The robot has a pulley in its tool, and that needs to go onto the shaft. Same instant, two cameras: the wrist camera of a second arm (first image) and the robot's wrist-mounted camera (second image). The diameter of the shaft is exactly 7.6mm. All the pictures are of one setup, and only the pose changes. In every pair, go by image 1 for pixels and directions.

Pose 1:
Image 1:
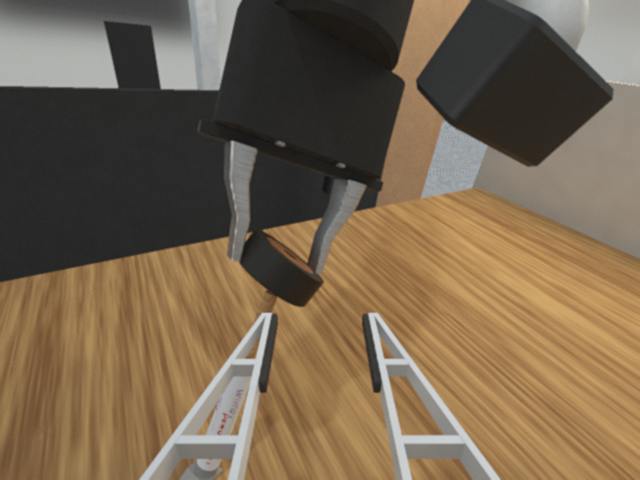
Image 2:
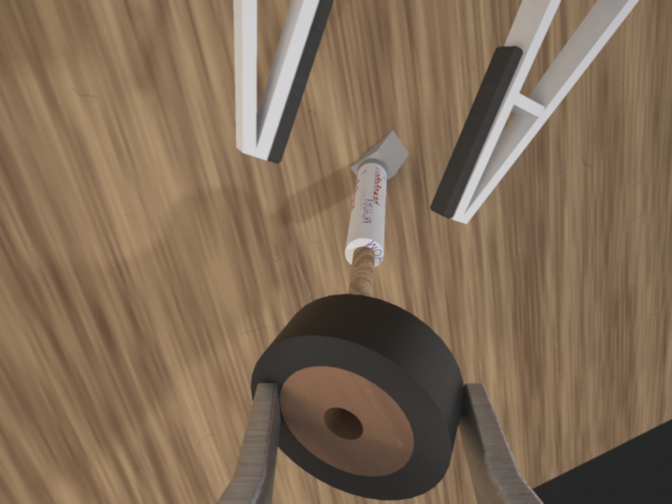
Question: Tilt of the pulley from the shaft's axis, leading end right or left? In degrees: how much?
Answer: Left, 17.6°
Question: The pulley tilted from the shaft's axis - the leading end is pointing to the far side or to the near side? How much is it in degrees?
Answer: Near side, 0.8°
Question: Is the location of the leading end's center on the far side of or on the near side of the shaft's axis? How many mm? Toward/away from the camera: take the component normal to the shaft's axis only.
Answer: Near side, 3.0 mm
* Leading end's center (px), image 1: (270, 279)
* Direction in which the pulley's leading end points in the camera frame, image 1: [-0.62, 0.78, 0.02]
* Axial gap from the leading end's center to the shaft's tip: 7.7 mm

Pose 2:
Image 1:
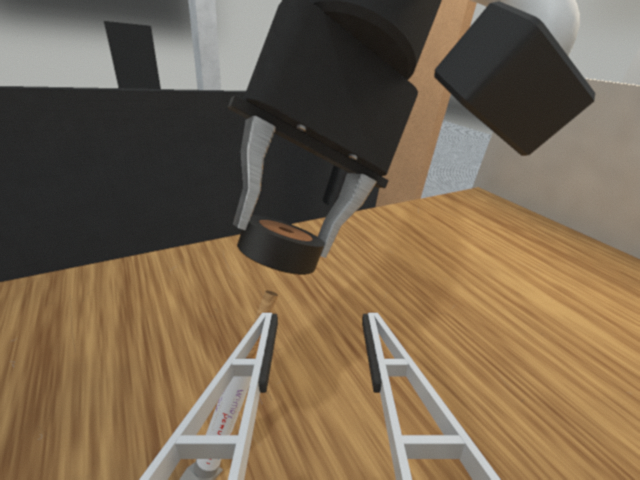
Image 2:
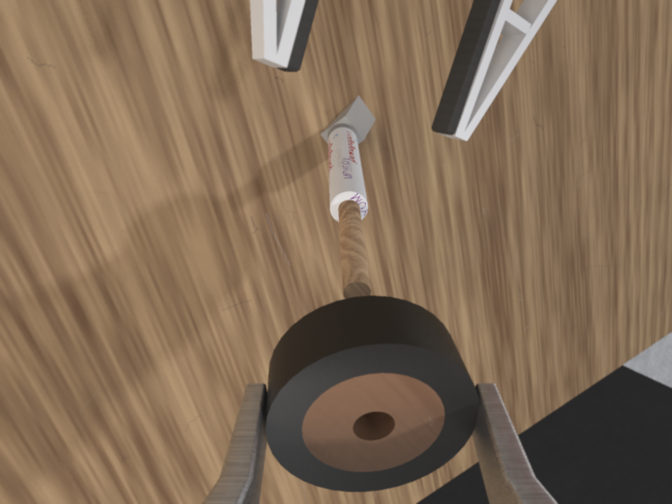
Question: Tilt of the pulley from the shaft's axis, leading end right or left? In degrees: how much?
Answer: Right, 1.2°
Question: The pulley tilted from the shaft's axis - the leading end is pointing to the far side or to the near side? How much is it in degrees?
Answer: Far side, 7.0°
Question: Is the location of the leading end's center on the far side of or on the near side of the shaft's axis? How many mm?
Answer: Far side, 8.7 mm
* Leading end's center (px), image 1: (276, 257)
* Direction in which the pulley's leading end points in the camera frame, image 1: [-0.34, 0.92, 0.19]
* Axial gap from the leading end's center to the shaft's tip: 18.2 mm
